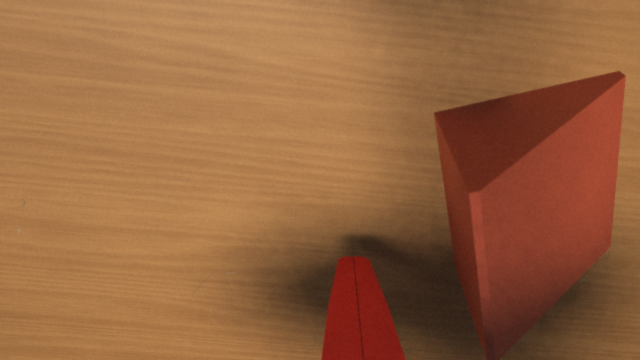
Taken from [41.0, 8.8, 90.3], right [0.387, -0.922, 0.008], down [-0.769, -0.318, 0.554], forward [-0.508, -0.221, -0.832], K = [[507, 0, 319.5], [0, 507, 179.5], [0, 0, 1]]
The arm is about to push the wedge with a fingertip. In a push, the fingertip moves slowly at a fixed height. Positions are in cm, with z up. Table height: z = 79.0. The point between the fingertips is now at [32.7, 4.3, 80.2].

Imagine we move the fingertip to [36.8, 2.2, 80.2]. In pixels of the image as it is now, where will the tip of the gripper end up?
[507, 167]

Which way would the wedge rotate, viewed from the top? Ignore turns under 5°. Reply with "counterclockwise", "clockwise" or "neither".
clockwise

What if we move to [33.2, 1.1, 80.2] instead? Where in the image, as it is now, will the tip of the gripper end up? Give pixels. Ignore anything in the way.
[465, 282]
